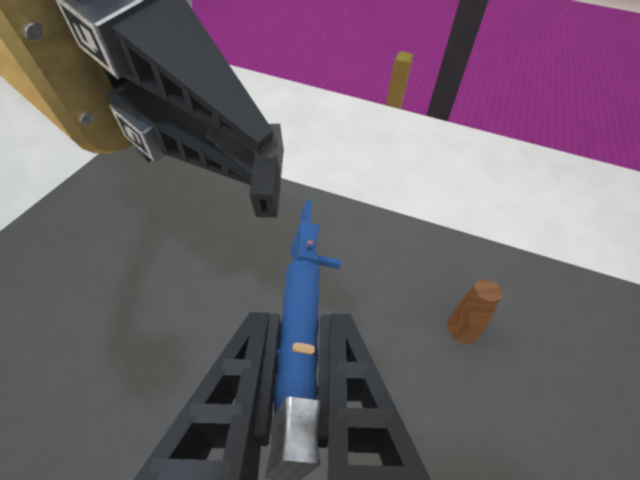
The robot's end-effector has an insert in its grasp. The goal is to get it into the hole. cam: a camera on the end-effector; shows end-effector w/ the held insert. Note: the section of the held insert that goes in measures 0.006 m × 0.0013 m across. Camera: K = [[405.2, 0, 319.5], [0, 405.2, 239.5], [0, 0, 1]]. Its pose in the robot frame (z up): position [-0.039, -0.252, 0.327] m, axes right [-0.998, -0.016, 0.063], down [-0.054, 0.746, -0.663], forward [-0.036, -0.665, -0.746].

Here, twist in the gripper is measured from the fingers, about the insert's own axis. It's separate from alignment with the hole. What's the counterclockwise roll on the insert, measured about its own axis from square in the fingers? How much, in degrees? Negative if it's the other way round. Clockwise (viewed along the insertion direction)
-19

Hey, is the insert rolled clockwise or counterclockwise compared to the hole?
clockwise

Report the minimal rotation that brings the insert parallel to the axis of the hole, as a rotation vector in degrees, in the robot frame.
[-11, 0, 0]

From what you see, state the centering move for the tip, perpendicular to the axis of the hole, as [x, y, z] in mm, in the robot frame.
[11.6, -0.4, -1.9]

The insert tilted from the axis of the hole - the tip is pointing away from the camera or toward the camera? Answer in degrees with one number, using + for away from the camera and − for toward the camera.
+11

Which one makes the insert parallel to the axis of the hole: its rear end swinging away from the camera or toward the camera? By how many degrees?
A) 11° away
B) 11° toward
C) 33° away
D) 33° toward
A

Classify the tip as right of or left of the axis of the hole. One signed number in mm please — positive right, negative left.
+11.4

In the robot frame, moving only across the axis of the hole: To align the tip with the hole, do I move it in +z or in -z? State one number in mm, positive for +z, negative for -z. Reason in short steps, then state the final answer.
Move right ≈ -11.4 mm, along [-1.00, -0.01, -0.06]
Move away from the camera ≈ 2.7 mm, along [0.07, -0.20, -0.98]
z: -11.4 × -0.06 + 2.7 × -0.98 = -2.0 mm
Answer: -2.0

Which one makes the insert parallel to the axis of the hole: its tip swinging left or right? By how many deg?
1° left

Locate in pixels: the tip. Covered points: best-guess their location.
(306, 206)

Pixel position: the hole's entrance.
(263, 206)

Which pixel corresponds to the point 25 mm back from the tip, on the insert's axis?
(301, 282)

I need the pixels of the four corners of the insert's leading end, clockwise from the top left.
(307, 198), (311, 199), (305, 214), (300, 213)

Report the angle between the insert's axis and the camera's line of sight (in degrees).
44

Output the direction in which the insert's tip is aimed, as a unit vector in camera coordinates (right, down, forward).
[0.02, -0.75, 0.66]

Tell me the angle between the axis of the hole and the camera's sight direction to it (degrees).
56

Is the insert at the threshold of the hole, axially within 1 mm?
yes

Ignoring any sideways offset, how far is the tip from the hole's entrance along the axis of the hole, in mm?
0.7 mm

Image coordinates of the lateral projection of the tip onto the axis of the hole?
(263, 208)

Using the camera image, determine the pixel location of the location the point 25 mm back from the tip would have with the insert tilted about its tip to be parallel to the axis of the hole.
(301, 292)

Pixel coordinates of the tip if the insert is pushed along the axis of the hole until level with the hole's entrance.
(306, 204)

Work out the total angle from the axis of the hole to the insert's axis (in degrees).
11
